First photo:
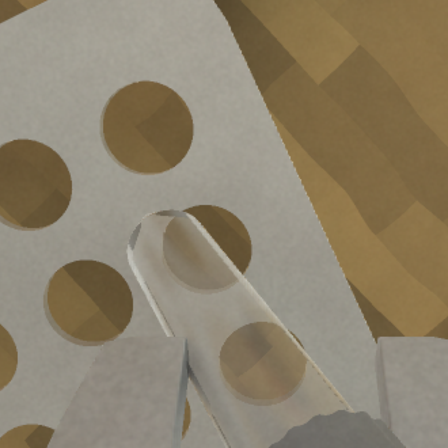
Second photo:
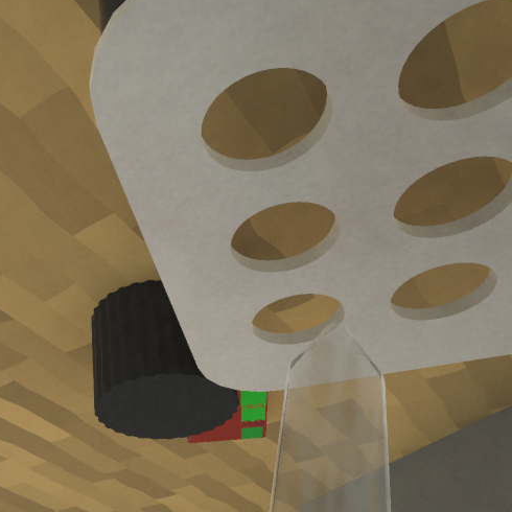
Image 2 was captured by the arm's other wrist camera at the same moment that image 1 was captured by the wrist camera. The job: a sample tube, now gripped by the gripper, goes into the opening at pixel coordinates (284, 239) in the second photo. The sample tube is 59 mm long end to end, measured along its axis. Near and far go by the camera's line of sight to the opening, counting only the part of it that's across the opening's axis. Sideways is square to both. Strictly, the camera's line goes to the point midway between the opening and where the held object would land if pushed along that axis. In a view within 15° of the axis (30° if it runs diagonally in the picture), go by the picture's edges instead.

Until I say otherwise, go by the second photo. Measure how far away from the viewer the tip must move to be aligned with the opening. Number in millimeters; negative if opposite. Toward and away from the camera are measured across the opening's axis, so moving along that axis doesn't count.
-8

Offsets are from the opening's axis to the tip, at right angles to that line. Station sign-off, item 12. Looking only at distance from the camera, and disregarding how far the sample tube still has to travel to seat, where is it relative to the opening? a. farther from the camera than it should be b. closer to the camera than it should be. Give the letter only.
a

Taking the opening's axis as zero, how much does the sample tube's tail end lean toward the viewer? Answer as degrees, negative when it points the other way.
+21.6

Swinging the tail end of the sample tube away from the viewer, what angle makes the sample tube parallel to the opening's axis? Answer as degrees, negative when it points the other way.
+21.6

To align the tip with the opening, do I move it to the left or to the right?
left

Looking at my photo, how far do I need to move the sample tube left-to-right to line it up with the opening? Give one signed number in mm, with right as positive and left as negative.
-2 mm

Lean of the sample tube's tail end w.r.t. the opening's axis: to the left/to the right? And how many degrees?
left, 13.2 deg

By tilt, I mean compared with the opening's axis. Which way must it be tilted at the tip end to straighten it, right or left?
left
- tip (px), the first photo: [150, 222]
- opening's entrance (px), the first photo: [206, 249]
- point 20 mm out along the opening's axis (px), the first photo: [189, 288]
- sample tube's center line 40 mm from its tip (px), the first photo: [262, 391]
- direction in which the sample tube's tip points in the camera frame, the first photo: [-0.38, -0.35, 0.85]
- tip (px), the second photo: [336, 330]
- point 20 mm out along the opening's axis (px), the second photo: [331, 384]
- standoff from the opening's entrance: 9 mm
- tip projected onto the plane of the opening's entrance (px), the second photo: [315, 271]
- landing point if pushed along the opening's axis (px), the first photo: [161, 209]
